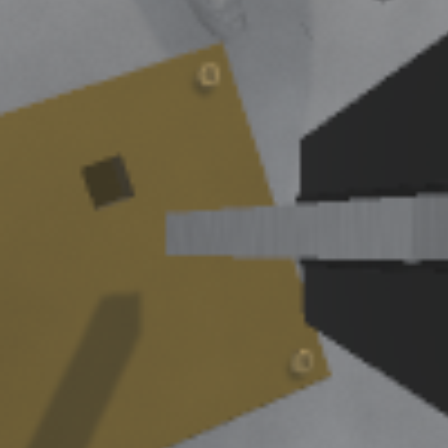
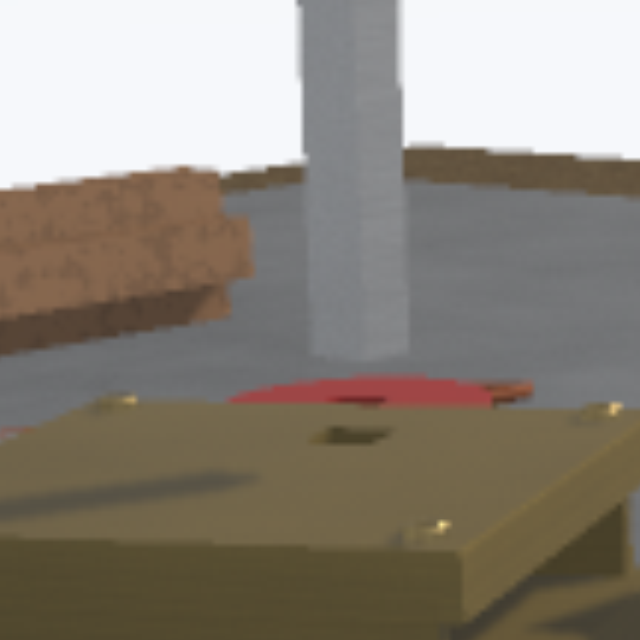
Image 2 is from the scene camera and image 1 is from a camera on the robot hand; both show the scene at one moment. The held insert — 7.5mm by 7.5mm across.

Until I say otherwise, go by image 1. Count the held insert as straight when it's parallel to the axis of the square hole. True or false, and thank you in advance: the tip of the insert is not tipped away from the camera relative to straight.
True
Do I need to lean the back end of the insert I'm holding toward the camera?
Yes.
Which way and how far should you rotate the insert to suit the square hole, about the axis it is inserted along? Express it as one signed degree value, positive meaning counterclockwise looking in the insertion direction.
+18°
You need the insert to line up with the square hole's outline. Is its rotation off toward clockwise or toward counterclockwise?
It's off toward clockwise.
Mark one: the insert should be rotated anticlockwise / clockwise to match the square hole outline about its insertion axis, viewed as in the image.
anticlockwise
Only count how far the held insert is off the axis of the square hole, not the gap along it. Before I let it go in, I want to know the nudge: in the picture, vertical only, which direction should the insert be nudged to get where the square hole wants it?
Up
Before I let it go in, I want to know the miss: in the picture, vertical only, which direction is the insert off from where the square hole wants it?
Down
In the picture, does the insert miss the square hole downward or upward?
It misses downward in the picture.
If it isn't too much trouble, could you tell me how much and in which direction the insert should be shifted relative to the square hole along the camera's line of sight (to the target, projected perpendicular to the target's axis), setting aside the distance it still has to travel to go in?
10 mm toward the camera
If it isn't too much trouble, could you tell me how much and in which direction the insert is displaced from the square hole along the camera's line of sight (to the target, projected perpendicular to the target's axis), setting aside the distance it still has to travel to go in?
10 mm away from the camera
